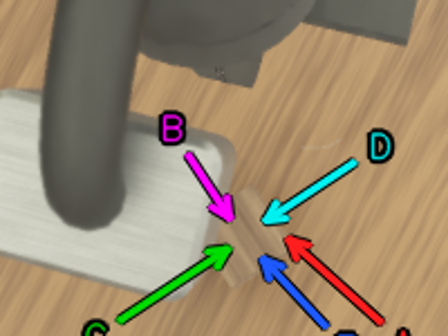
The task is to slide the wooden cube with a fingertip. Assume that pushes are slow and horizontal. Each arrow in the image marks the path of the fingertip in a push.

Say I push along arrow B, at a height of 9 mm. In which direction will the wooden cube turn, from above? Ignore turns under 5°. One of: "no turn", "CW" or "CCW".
no turn
